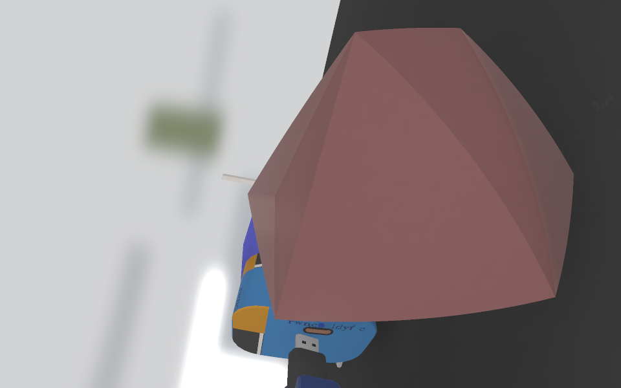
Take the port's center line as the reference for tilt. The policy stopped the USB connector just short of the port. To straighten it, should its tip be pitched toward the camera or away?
Its tip should be pitched toward the camera.
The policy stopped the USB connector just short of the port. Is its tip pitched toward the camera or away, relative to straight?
Its tip is pitched away from the camera.
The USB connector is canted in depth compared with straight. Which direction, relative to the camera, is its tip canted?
Away from the camera
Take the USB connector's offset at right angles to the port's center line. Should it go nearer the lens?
Yes
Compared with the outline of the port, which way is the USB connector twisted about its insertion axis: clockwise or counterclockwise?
It's twisted clockwise.
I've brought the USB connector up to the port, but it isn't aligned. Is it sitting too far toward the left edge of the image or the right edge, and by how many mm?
The left edge, 3.7 mm
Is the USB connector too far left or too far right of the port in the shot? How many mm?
Left, 3.7 mm
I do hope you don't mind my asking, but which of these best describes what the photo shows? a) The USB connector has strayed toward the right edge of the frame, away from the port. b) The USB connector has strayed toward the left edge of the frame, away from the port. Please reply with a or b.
b
